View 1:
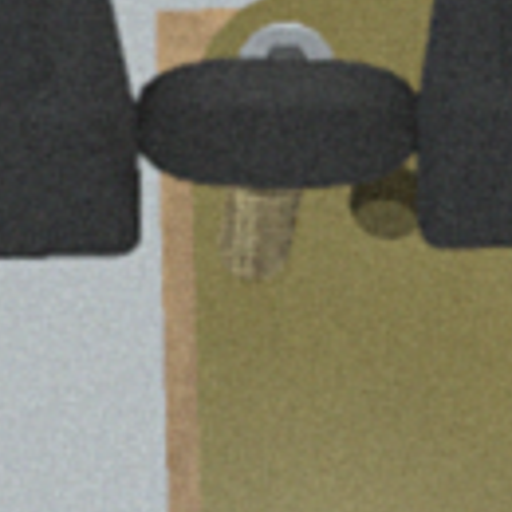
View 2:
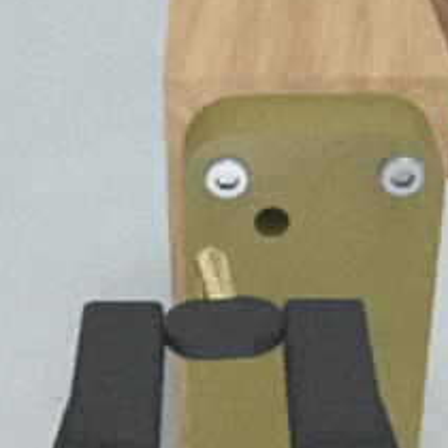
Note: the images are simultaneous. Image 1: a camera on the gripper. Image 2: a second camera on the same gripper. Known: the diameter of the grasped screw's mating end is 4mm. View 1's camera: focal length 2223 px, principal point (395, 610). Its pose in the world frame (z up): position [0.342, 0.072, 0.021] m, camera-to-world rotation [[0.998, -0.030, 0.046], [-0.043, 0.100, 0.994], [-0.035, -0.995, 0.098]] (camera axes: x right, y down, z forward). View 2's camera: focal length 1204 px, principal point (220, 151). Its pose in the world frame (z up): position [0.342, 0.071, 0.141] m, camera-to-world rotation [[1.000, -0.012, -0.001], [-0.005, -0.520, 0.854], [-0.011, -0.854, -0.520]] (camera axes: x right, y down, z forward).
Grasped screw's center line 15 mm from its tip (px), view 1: (277, 129)

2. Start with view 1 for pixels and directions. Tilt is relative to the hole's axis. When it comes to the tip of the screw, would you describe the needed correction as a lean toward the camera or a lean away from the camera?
Away
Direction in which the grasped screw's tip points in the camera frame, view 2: [-0.11, -0.40, 0.91]

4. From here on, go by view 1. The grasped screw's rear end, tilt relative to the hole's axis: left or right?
Right

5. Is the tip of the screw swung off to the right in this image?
No.
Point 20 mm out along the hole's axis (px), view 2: (279, 326)
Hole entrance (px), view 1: (388, 200)
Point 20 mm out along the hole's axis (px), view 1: (405, 81)
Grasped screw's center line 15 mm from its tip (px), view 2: (223, 326)
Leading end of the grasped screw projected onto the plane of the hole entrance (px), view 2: (210, 245)
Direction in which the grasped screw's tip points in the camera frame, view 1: [-0.14, 0.23, 0.96]
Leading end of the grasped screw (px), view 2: (210, 261)
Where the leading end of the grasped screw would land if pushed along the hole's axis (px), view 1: (254, 264)
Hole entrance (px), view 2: (271, 222)

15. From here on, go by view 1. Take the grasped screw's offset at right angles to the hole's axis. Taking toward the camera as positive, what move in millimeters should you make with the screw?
-4.0 mm

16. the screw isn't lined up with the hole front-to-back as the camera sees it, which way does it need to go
back, away from the camera
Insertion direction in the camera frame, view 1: [-0.04, 0.10, 0.99]
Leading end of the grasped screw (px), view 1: (253, 249)
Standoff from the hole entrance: 3.3 mm
